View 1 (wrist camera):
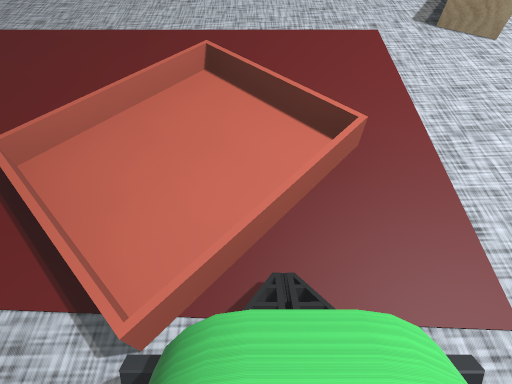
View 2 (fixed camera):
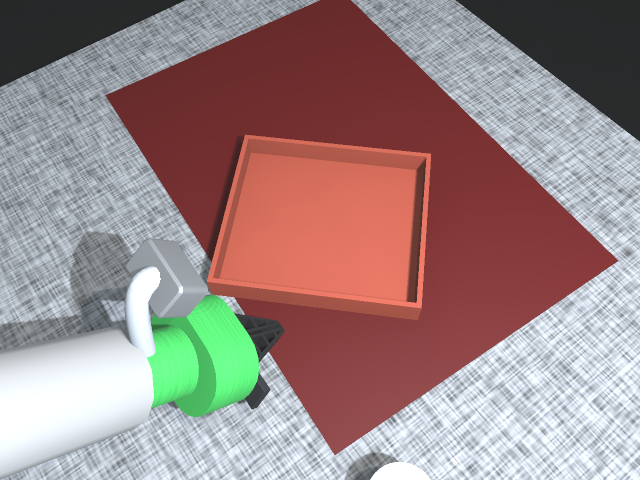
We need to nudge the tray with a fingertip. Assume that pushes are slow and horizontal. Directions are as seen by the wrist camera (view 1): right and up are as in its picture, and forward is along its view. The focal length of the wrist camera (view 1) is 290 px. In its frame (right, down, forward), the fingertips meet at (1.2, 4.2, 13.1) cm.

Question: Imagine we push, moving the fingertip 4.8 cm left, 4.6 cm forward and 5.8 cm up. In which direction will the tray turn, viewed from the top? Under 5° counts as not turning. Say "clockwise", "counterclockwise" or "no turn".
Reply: no turn

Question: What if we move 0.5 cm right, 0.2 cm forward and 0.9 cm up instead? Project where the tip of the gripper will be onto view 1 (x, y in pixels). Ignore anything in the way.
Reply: (293, 263)
